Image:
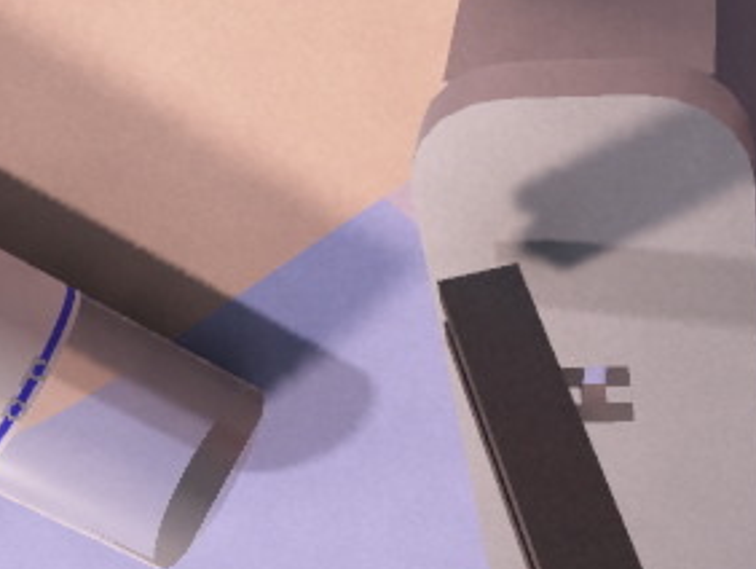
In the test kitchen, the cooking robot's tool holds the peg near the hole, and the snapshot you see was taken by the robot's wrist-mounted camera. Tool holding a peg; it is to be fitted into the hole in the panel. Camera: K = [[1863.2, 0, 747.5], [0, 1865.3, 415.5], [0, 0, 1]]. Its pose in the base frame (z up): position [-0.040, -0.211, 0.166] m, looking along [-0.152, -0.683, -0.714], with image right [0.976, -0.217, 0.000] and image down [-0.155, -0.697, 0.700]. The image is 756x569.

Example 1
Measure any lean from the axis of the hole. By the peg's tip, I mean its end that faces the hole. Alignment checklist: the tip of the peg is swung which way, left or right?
left

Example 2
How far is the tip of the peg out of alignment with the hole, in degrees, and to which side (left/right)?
20 degrees, left

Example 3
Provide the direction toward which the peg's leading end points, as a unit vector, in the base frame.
[-0.32, 0.10, -0.94]

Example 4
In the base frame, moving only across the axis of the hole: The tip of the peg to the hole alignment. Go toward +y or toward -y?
-y

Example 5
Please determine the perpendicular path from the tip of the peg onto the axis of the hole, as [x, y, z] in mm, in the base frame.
[5.4, -19.0, 0.0]

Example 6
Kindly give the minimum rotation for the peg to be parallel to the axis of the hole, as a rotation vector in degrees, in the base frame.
[-6, -19, 0]

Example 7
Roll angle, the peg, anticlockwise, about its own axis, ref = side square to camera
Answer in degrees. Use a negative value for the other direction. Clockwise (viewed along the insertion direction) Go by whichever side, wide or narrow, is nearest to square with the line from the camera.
-10

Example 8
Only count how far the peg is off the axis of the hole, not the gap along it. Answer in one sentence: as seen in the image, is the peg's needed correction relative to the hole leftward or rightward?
Its needed correction is rightward.

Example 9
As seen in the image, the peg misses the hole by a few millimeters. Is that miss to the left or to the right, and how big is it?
To the left, 12.1 mm

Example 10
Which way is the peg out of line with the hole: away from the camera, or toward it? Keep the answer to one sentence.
It is out of line toward the camera.

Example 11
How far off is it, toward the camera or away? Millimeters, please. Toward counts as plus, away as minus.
+15.6 mm

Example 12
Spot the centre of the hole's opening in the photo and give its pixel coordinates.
x=593, y=395

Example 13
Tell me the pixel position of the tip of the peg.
x=481, y=302

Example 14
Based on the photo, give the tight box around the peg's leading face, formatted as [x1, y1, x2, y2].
[437, 264, 524, 339]

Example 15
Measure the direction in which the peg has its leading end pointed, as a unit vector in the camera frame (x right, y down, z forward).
[-0.34, -0.68, 0.66]

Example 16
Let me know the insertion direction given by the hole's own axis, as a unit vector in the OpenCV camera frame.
[0.00, -0.70, 0.71]

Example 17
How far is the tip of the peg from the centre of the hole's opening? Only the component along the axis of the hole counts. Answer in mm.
5.3 mm

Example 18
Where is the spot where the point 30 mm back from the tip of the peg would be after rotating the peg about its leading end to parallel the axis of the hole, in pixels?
x=445, y=535

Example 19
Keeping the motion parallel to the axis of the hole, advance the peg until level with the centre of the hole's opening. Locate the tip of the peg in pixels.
x=487, y=267
